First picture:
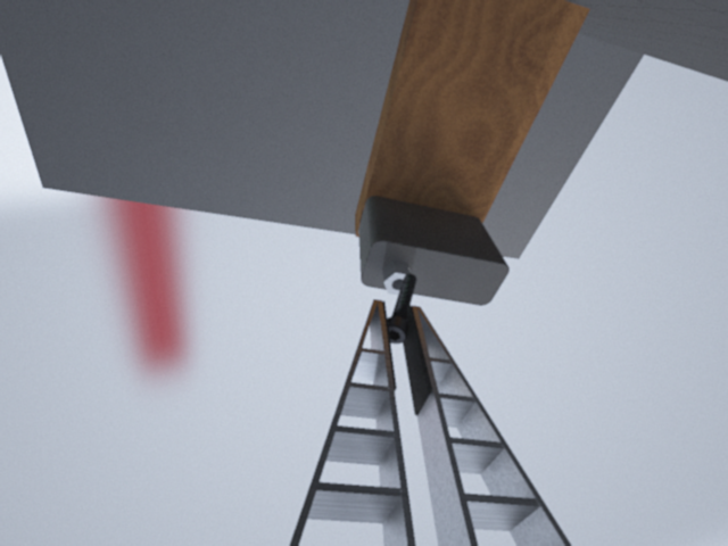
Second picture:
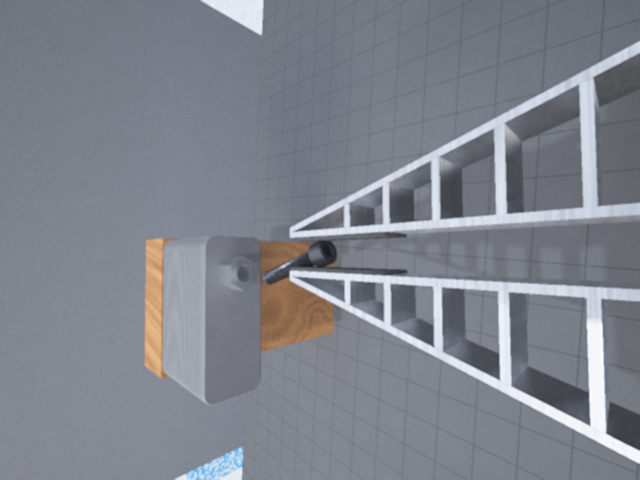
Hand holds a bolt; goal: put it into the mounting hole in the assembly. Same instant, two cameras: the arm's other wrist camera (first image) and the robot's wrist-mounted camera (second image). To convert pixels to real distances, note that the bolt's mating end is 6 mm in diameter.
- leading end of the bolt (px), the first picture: (410, 278)
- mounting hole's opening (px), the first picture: (398, 284)
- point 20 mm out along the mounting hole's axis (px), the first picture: (404, 314)
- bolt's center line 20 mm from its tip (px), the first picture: (402, 306)
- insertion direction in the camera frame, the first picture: [-0.03, -0.61, 0.79]
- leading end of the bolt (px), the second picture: (268, 278)
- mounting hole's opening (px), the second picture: (244, 273)
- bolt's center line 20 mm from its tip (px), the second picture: (297, 264)
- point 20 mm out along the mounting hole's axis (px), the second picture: (273, 275)
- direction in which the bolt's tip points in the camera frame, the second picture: [-0.66, 0.33, 0.68]
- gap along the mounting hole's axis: 5.4 mm
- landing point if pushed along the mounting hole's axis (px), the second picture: (261, 277)
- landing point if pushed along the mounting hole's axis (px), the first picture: (408, 271)

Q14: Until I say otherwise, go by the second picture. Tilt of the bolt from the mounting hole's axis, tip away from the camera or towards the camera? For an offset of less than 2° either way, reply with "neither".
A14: away

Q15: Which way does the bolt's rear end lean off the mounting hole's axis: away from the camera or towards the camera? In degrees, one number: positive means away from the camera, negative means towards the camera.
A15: -2.8

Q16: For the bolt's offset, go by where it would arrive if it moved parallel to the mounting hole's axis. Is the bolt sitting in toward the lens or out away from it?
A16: out

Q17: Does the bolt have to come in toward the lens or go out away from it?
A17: in

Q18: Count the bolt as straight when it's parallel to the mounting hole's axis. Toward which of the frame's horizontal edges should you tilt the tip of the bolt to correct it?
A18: Toward the top edge

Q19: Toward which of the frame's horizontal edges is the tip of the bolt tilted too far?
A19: Toward the bottom edge
